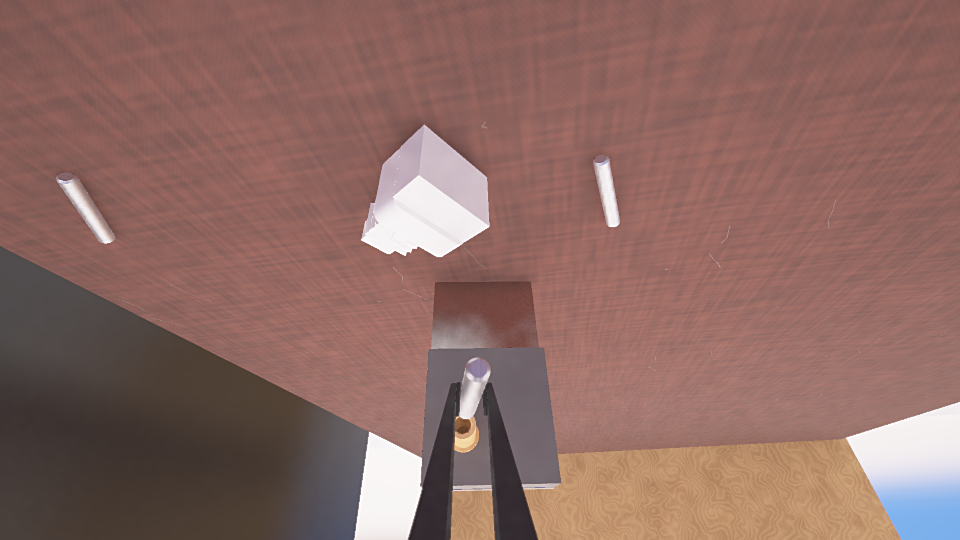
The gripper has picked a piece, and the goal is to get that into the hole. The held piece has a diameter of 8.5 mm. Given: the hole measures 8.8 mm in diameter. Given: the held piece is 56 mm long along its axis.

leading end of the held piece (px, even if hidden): x=465, y=409
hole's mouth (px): x=462, y=424
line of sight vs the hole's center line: 12.5 deg
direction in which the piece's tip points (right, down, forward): [-0.10, 0.55, 0.83]

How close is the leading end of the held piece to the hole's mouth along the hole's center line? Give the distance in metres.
Can't tell exactly from nearly end-on: about 0.016 to 0.038 m. A side view would help.
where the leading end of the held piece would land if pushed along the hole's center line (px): x=466, y=426

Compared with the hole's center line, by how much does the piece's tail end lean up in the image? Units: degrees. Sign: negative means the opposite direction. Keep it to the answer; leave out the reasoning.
-1.1

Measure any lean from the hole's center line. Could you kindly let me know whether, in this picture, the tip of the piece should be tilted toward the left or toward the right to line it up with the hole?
The tip should be tilted toward the right.

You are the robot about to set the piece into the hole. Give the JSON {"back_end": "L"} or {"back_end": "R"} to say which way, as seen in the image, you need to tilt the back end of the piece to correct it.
{"back_end": "L"}

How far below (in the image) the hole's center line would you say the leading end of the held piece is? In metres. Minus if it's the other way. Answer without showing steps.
0.001

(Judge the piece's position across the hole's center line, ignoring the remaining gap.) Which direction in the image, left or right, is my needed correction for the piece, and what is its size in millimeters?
Left, 2 mm
